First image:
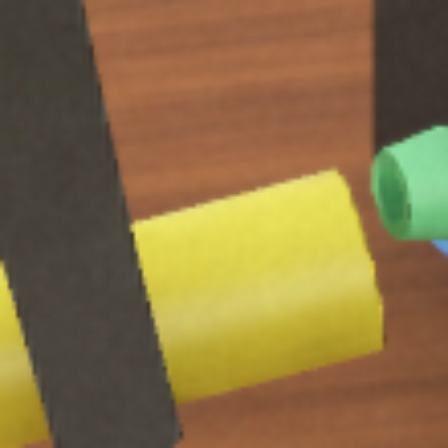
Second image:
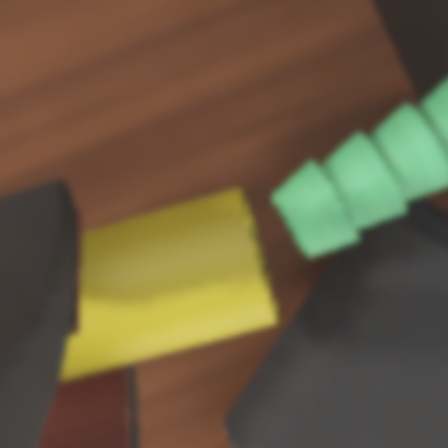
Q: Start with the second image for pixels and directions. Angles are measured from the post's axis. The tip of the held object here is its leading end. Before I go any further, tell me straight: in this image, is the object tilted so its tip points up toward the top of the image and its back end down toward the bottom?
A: No
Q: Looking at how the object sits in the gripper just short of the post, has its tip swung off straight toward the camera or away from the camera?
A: Its tip has swung 3° toward the camera.
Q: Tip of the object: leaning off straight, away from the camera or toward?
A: Toward
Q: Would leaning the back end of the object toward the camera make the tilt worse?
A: No
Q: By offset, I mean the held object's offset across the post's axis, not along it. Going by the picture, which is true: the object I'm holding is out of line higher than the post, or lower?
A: lower
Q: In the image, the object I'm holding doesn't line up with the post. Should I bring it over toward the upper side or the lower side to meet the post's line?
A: upper
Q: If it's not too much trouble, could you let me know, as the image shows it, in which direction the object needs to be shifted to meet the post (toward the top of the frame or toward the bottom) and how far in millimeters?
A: Toward the top of the frame, 0.9 mm
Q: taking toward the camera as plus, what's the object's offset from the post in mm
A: -4.8 mm
